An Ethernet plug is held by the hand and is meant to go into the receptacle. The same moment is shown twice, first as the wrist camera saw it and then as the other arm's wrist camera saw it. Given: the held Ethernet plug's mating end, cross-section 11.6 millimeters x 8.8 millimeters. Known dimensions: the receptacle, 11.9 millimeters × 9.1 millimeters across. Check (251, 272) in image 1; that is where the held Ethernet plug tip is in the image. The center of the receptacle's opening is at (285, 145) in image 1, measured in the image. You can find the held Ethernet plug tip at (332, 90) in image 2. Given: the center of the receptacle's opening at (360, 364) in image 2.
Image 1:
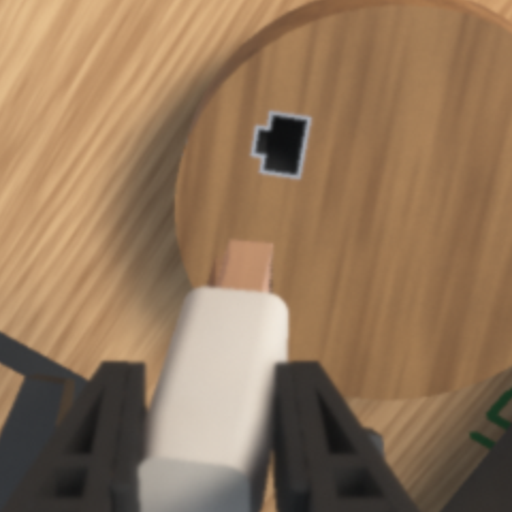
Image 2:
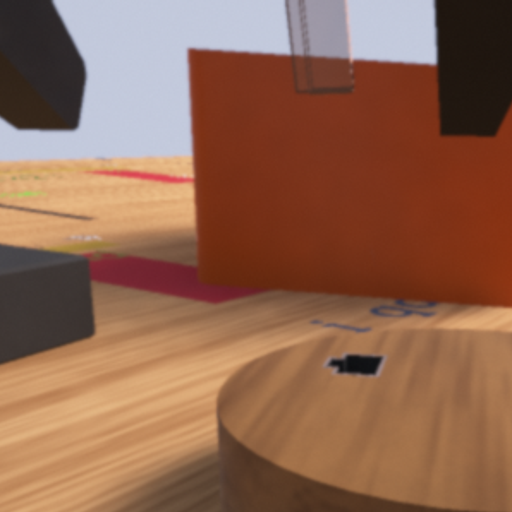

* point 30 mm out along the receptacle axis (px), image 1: (284, 209)
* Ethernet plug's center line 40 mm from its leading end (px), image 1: (204, 461)
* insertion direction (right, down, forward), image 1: [0.07, -0.36, 0.93]
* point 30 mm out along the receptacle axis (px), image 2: (363, 192)
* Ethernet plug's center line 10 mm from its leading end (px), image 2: (325, 19)
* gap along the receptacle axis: 46 mm
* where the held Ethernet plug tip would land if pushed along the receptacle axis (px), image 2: (330, 369)
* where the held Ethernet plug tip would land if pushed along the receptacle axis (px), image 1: (258, 161)
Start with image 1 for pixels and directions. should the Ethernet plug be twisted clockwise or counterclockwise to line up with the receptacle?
clockwise
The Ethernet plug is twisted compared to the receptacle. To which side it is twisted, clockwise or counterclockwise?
Counterclockwise
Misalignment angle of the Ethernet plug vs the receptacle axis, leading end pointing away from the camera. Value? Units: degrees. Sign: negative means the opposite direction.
-6
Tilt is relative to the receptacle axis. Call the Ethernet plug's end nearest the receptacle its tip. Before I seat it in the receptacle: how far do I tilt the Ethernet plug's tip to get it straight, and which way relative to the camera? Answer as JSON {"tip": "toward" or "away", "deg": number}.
{"tip": "away", "deg": 6}
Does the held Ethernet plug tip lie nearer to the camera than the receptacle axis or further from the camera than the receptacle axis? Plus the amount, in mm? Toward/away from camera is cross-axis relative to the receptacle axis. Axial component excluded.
further, 4 mm
